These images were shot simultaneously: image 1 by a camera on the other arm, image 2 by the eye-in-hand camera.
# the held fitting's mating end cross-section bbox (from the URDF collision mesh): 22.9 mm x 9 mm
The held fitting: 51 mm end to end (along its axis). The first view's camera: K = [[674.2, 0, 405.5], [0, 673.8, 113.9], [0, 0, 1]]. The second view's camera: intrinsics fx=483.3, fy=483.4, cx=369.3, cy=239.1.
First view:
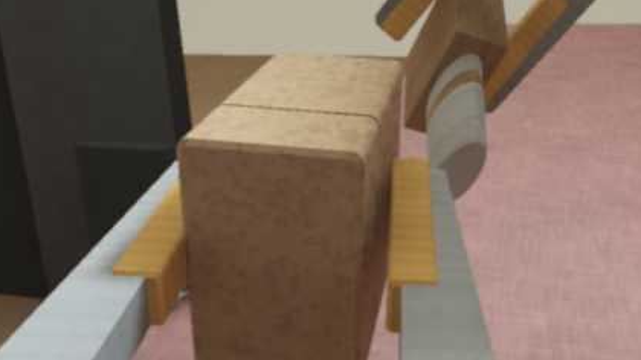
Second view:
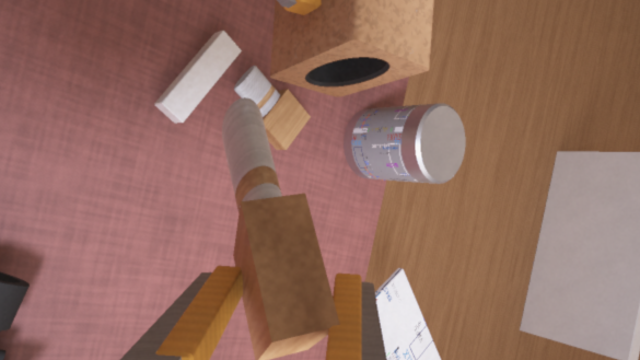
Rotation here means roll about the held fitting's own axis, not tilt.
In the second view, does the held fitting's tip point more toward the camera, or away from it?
away
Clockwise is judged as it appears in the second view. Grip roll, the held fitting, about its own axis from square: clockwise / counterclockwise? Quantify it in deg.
clockwise, 14°
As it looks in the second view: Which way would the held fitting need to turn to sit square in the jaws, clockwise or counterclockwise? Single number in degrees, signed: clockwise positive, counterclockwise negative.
-14
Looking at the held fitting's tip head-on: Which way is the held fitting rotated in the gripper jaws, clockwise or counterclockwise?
counterclockwise
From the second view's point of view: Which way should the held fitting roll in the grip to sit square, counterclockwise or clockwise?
counterclockwise
